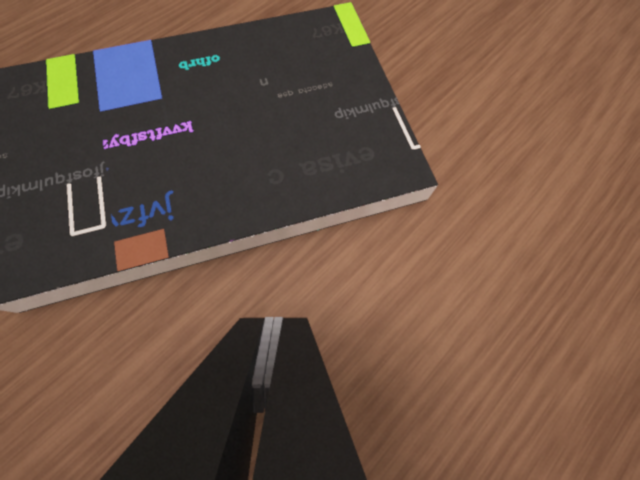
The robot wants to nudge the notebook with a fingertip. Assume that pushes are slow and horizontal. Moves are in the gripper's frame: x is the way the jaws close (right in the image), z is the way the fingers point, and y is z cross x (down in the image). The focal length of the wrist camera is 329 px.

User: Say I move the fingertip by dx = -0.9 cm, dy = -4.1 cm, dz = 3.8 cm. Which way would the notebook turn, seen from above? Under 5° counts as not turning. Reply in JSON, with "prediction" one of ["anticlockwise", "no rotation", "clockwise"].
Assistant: {"prediction": "anticlockwise"}

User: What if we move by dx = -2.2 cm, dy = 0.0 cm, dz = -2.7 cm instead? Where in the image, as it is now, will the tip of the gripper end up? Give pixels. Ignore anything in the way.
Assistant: [156, 412]
